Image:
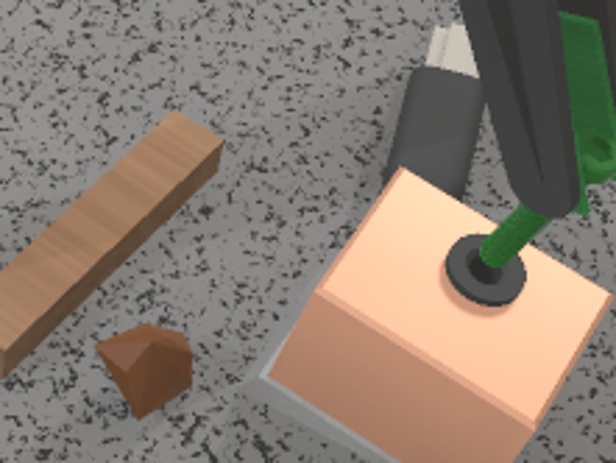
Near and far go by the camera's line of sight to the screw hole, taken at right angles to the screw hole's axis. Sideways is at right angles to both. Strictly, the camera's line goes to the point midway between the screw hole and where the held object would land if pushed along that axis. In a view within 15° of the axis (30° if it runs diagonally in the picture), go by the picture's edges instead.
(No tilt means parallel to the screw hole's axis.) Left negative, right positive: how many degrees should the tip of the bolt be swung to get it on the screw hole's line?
8°

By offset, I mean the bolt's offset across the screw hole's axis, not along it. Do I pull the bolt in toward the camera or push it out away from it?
Push it out away from the camera, 7 mm.

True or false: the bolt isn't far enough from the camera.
True
